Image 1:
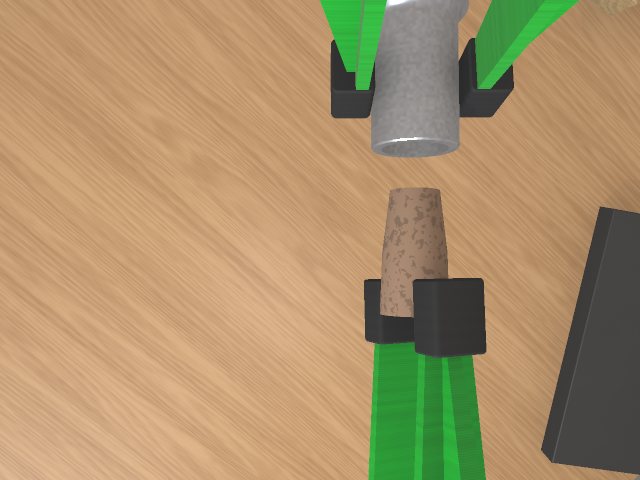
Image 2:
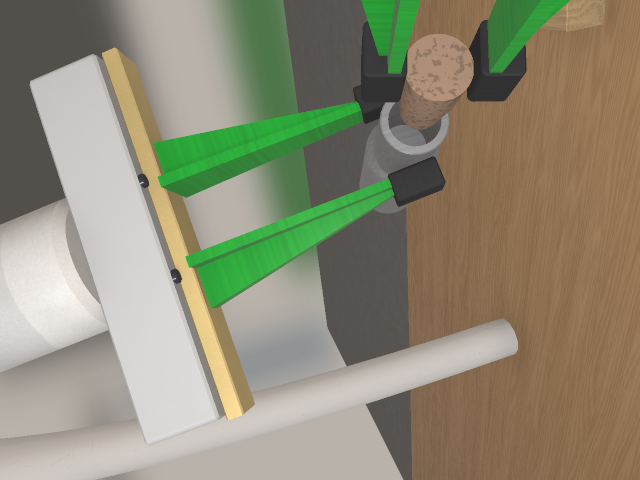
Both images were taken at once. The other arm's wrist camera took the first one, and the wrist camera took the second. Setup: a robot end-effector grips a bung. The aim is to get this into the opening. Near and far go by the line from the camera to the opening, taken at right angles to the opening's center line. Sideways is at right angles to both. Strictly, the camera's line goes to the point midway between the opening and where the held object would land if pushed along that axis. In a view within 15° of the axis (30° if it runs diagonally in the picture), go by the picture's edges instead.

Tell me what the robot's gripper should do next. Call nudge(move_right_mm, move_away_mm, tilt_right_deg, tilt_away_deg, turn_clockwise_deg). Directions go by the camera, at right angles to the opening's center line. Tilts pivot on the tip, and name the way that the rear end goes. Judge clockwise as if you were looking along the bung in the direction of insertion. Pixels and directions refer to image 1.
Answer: nudge(0.1, -0.1, 1, 0, 0)
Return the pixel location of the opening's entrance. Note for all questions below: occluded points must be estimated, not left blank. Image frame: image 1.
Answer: [414, 149]
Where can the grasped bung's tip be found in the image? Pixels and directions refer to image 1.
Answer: [414, 190]
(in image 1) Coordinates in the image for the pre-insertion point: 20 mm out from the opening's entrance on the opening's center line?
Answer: [415, 230]
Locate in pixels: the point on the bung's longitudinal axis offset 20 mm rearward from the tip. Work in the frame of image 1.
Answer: [414, 272]
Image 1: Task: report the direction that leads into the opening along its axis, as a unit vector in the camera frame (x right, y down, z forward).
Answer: [0.00, -1.00, 0.06]
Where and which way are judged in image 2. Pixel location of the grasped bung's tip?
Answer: [420, 109]
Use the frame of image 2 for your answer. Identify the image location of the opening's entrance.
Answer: [414, 120]
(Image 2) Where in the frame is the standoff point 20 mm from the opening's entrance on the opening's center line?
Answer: [424, 96]
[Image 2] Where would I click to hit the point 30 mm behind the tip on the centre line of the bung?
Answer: [438, 67]
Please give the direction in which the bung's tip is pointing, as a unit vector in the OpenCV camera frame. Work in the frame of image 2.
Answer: [0.01, 0.11, 0.99]
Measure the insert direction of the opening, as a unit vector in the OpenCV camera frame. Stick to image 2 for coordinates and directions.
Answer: [0.01, 0.12, 0.99]
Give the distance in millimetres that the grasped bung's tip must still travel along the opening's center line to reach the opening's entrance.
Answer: 10.3 mm
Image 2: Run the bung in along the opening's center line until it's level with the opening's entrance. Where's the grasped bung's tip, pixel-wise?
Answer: [415, 120]
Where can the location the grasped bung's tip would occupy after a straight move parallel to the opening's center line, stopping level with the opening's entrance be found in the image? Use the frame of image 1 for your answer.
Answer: [414, 149]
